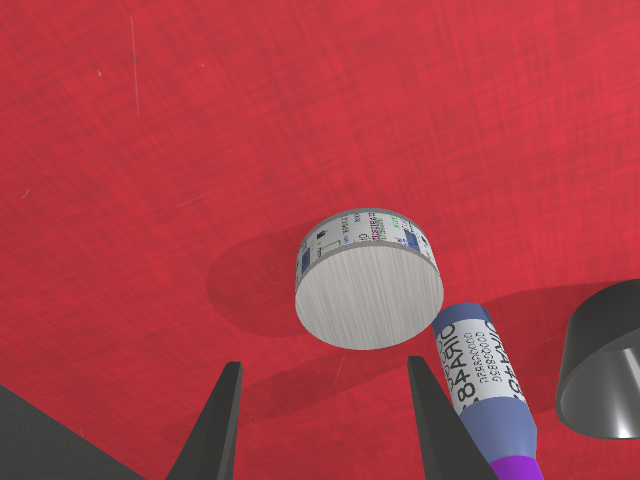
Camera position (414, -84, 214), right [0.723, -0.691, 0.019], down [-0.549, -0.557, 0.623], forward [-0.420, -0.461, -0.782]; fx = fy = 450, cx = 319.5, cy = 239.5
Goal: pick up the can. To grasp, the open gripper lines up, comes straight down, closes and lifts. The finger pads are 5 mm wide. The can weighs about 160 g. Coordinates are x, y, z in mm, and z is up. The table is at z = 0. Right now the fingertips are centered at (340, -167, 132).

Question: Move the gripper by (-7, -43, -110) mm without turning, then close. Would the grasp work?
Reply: No

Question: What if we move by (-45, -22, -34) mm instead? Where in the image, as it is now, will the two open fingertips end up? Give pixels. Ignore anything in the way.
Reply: (221, 365) and (338, 361)

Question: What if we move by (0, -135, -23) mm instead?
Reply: (467, 447) and (571, 444)

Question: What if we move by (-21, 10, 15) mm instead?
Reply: (159, 426) and (334, 420)
